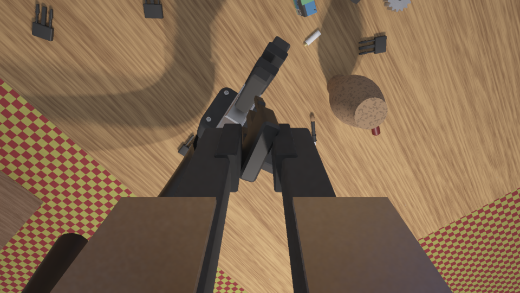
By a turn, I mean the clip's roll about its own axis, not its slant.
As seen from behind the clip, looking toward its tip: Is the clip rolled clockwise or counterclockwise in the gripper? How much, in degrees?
clockwise, 24°
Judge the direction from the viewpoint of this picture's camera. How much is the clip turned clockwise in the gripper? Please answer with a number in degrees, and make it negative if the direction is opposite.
24
